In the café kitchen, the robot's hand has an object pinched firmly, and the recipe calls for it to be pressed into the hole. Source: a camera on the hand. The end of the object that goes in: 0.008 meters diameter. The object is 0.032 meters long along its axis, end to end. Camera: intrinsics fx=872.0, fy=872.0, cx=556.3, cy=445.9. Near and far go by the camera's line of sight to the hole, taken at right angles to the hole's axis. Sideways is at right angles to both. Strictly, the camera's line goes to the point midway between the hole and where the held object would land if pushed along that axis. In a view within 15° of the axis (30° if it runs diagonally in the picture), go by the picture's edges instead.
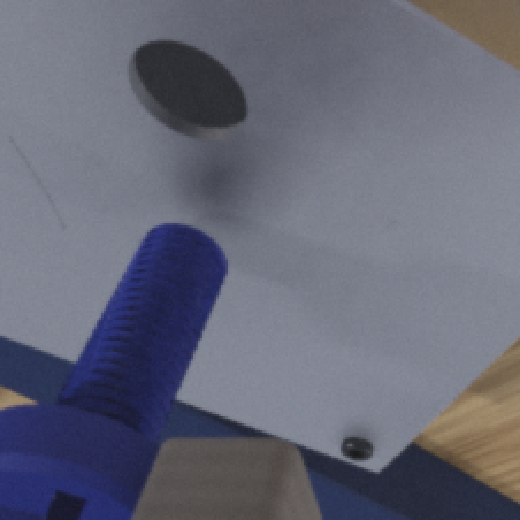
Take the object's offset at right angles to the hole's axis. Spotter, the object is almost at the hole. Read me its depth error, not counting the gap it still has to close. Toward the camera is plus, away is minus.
-15.1 mm
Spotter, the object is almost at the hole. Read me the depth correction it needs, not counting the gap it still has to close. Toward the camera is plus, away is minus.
+15.1 mm
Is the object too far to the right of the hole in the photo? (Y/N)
Y
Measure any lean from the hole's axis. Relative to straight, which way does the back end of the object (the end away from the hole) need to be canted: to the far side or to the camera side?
Far side
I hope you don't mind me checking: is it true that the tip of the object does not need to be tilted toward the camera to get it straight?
No
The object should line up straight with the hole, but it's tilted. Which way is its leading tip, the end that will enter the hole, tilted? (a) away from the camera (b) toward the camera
a
